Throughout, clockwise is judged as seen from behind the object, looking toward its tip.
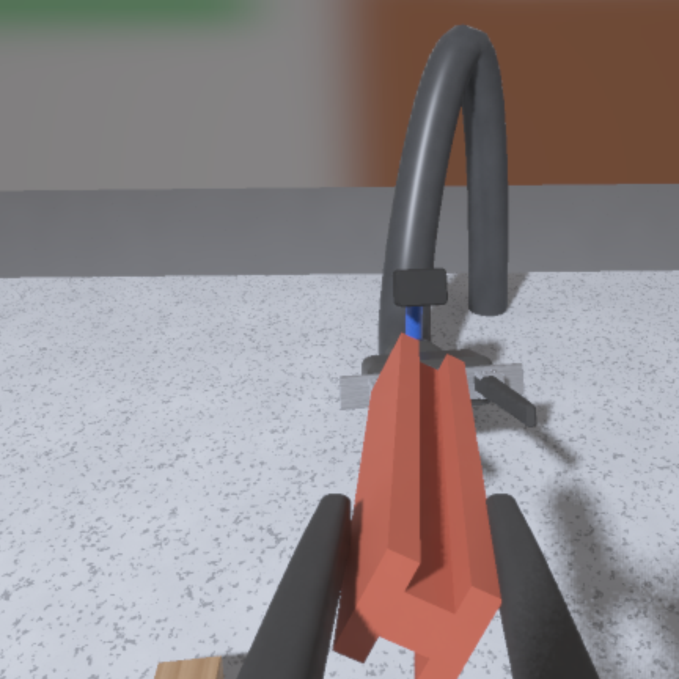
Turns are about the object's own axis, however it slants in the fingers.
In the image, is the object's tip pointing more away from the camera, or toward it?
Away
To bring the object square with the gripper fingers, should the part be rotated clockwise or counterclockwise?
Counterclockwise
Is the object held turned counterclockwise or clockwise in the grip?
Clockwise
